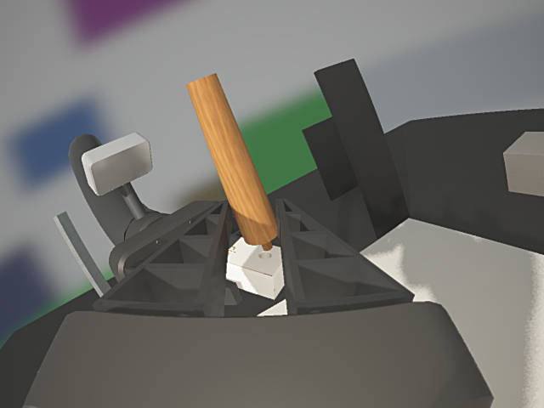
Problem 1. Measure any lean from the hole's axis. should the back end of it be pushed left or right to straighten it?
right

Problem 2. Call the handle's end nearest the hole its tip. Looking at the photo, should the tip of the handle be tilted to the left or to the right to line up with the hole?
To the left.

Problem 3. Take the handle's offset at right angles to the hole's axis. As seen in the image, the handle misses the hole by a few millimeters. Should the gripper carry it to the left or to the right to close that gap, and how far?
To the left, 1.8 mm

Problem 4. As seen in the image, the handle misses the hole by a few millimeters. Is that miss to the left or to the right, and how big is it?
To the right, 1.8 mm

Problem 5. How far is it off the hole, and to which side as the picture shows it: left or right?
1.8 mm to the right
